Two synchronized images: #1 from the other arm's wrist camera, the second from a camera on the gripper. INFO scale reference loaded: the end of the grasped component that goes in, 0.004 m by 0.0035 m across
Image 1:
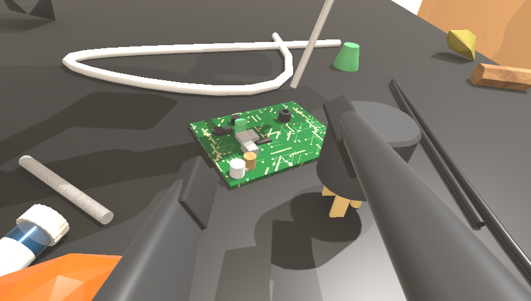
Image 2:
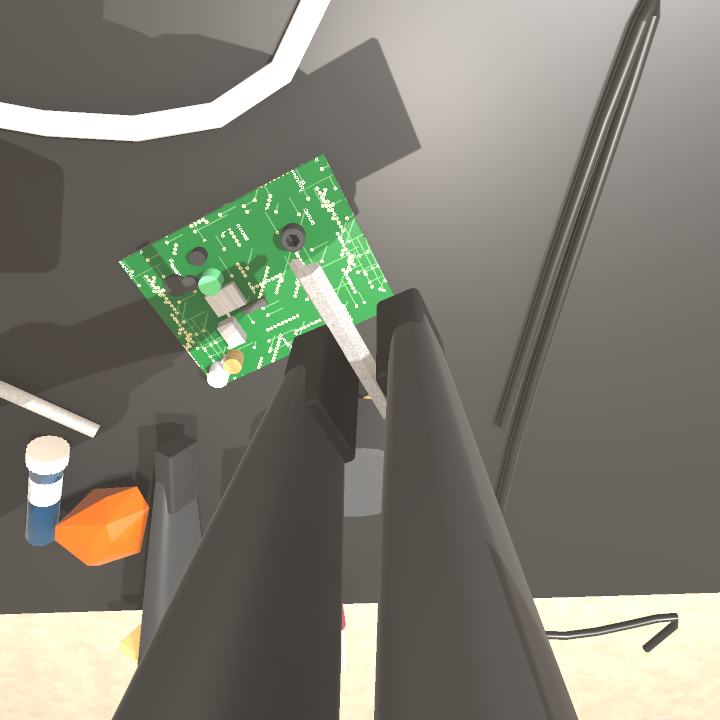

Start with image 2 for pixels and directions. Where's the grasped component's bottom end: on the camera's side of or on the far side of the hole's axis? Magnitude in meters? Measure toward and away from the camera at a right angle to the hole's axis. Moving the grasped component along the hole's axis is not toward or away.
Far side, 0.0008 m

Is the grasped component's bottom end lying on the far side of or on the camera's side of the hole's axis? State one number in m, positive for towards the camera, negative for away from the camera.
-0.0008

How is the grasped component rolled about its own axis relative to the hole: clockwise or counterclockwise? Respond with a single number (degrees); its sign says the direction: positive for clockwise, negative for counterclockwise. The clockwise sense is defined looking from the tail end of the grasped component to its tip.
0

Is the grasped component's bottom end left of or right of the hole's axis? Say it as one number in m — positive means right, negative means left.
0.0020

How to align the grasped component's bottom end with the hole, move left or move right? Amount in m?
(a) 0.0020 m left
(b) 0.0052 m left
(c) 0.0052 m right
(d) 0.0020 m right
a

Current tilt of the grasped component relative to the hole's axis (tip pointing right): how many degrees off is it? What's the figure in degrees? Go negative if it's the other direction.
-13

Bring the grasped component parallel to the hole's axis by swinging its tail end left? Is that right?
Yes

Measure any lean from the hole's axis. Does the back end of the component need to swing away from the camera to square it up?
Yes

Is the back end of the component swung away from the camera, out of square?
No
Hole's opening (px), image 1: (285, 111)
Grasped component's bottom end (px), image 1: (293, 87)
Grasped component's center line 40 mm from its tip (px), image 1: (323, 15)
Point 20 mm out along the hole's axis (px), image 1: (290, 80)
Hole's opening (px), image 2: (292, 240)
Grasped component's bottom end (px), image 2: (295, 264)
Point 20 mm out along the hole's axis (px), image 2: (288, 264)
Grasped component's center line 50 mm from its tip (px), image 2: (342, 335)
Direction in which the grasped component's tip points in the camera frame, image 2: [-0.30, -0.44, 0.85]
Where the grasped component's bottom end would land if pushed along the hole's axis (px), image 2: (298, 244)
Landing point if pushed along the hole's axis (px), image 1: (288, 112)

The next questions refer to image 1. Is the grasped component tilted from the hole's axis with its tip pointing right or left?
Left
